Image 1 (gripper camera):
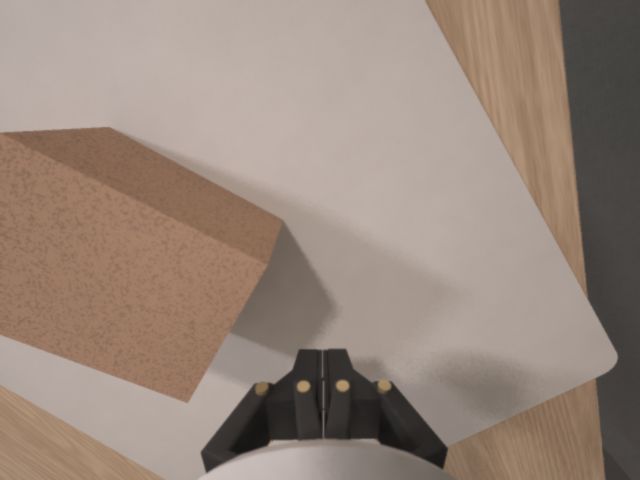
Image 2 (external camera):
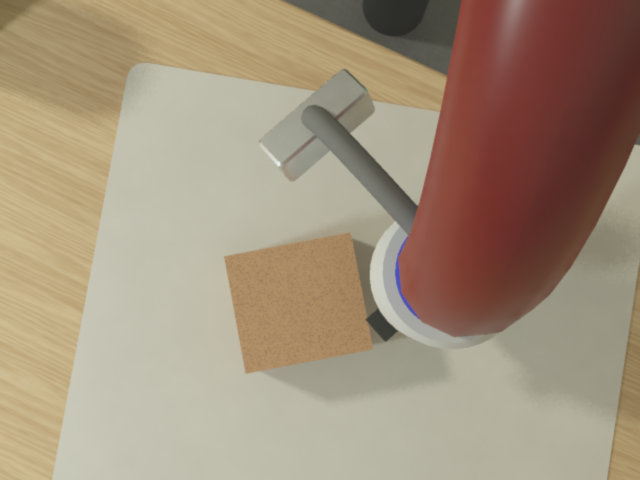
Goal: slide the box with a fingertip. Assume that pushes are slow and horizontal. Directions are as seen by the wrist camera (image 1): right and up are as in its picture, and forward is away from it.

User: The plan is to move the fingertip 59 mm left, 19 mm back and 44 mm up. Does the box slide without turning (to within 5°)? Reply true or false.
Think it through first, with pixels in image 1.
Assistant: The push goes from (322, 367) to (167, 273).
In image 1, it goes mostly left.
The center of mass is at (148, 264). Projected to the push's height, it's at (126, 284).
The push's line passes above the center of mass.
Pushing left, above the center of mass, turns it counterclockwise.
Answer: false
